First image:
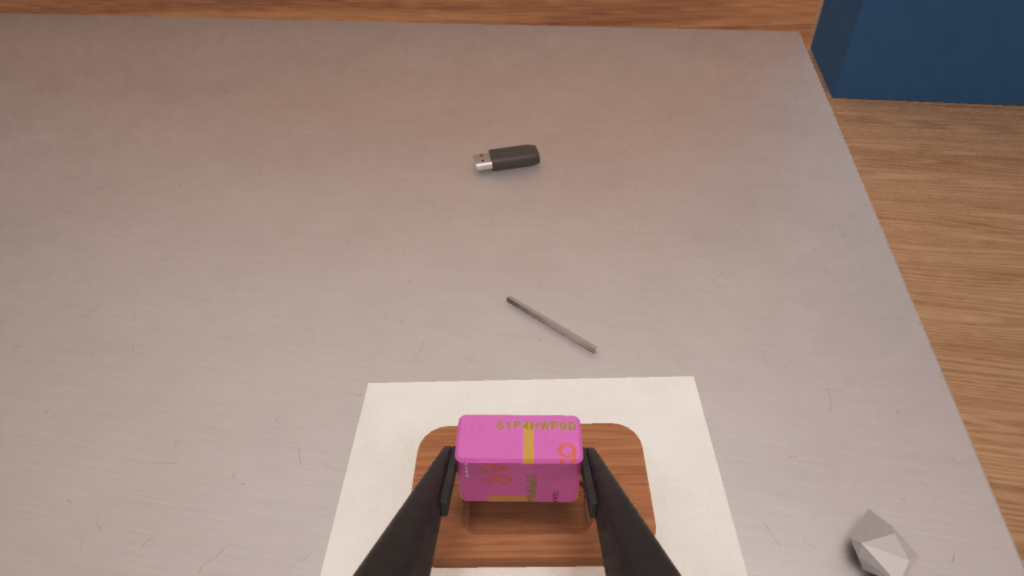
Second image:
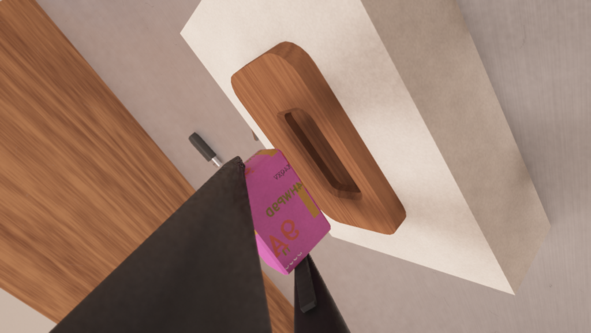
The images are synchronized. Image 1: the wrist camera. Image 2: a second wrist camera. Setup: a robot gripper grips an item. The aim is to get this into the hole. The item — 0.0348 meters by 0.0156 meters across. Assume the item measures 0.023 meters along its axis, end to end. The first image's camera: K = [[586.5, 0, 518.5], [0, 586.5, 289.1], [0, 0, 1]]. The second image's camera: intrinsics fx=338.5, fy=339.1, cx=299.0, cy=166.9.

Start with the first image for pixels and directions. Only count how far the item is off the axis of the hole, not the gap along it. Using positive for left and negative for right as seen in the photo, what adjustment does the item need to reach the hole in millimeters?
-2.0 mm
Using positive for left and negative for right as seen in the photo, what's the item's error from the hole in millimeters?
+2.0 mm
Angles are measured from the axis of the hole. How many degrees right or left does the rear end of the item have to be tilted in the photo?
3° left.
